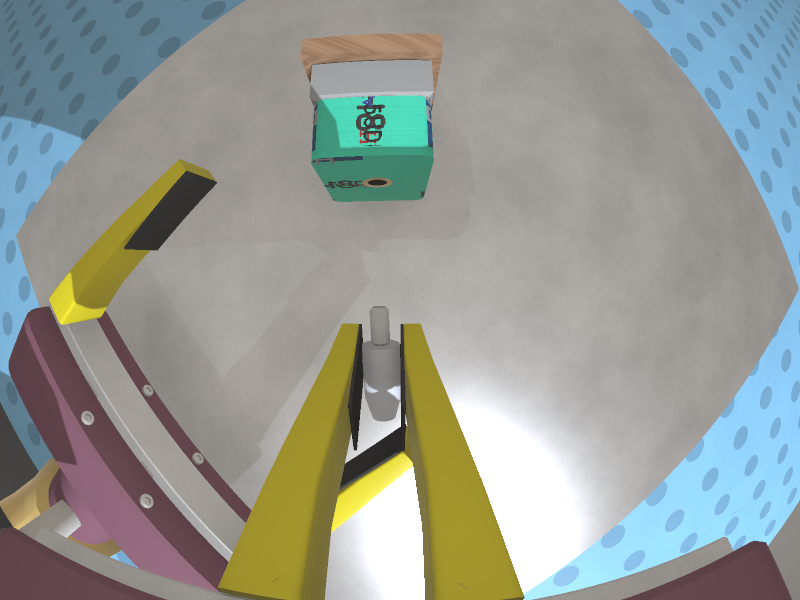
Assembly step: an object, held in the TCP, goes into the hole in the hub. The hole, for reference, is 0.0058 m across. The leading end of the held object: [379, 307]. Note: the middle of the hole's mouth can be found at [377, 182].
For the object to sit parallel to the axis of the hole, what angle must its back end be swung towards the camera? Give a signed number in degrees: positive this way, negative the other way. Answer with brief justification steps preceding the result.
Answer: Leading end at [379, 307]
30 mm back along its center line: [383, 403]
If it were straight, that would be at [381, 409]
The difference has a component of 4.7 px further from the camera
At about 0.91 px/mm, that's 4.7 / 0.91 = 5.2 mm
Its back end leans asin(5.2 / 30) = 10° that way, so its leading end points nearer to the camera
Final answer: 10

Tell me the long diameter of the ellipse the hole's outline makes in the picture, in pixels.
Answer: 19 px

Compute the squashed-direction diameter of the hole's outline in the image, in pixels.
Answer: 6 px

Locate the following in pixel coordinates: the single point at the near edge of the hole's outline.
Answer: [377, 179]

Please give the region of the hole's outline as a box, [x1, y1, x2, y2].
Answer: [367, 179, 387, 185]

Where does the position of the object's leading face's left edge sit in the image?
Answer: [372, 307]

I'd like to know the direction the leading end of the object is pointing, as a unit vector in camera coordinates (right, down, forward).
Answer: [-0.04, -0.99, -0.17]

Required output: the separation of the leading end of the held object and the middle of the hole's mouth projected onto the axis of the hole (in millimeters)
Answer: 36.4 mm

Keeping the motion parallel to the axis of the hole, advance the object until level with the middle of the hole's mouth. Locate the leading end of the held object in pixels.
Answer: [377, 182]
